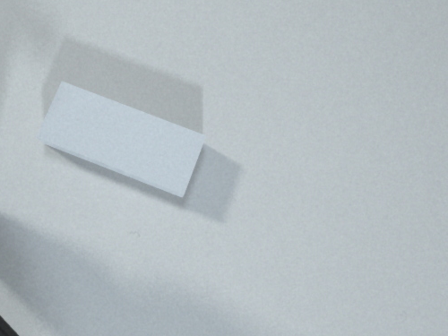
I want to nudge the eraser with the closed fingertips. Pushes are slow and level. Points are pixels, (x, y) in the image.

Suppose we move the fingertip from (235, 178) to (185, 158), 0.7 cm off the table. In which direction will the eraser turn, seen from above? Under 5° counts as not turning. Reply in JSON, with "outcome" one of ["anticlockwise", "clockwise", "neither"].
{"outcome": "neither"}
